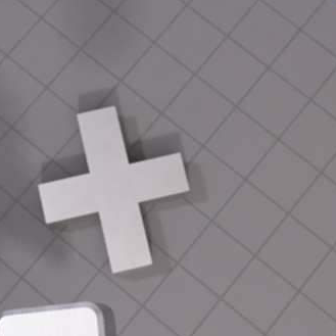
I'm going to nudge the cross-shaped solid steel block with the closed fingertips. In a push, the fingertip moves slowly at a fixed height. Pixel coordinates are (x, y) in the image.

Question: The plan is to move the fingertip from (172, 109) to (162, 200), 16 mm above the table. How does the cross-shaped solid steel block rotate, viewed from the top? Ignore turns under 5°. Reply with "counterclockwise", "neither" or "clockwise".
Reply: clockwise
